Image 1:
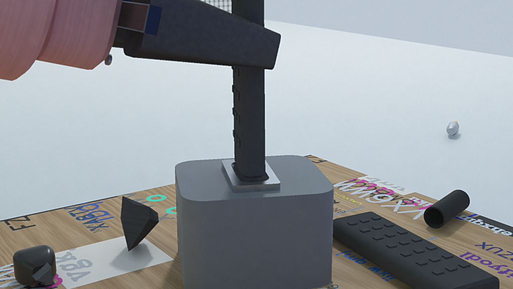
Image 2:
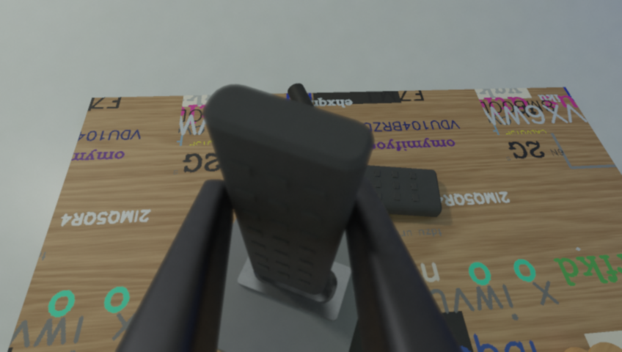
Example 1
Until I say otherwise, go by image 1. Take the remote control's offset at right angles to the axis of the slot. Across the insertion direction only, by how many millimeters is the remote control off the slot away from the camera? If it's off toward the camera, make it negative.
+3 mm

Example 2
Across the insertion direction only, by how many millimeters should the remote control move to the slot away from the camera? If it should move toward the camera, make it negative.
-3 mm

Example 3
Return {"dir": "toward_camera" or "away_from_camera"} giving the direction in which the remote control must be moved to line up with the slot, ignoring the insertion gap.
{"dir": "toward_camera"}
